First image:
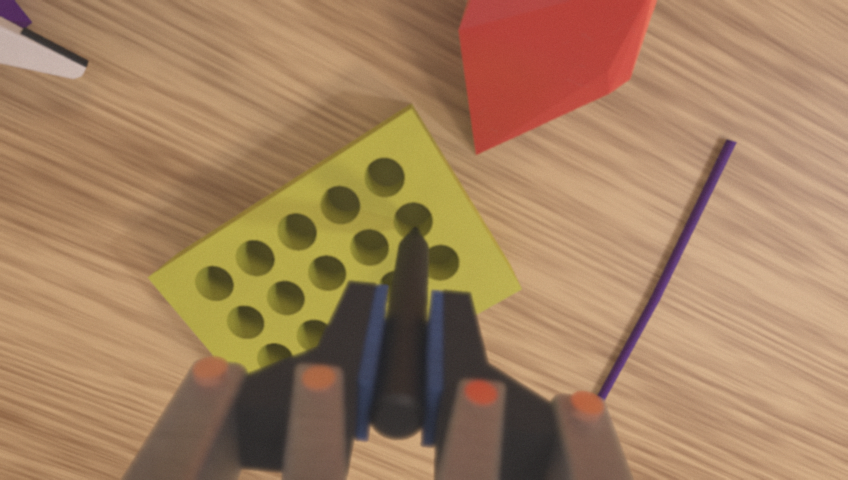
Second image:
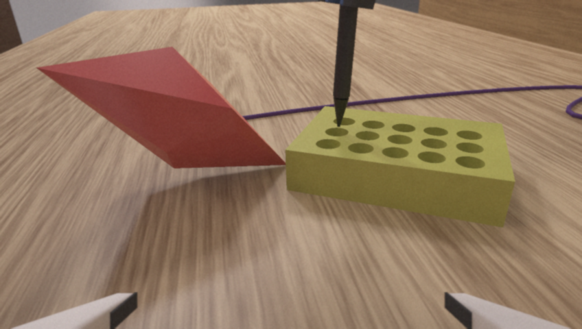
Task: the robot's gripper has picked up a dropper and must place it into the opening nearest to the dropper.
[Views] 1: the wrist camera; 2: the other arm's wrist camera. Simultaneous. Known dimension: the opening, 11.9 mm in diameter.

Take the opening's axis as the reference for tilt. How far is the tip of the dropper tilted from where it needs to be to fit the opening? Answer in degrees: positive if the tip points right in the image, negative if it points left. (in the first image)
+2°
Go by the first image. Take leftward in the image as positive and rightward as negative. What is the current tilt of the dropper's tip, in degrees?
-2°
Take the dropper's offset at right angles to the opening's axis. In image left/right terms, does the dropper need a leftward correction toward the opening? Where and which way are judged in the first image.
Yes
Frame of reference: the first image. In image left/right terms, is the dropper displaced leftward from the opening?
No
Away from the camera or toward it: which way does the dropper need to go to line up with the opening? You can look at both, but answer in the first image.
toward
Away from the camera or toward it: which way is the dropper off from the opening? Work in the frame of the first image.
away
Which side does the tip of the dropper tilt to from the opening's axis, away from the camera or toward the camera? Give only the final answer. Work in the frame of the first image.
Toward
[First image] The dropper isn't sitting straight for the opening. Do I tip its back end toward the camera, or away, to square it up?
Toward
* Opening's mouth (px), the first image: x=413, y=221
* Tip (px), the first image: x=415, y=229
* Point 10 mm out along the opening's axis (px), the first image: x=413, y=231
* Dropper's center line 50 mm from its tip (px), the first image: x=407, y=306
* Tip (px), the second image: x=338, y=126
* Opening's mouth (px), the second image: x=336, y=131
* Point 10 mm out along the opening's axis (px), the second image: x=337, y=113
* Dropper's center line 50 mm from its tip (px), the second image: x=347, y=24
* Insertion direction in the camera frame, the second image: [0.02, 0.89, 0.45]
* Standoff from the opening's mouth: 2 mm
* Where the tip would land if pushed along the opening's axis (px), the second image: x=338, y=130
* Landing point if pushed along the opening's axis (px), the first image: x=415, y=227
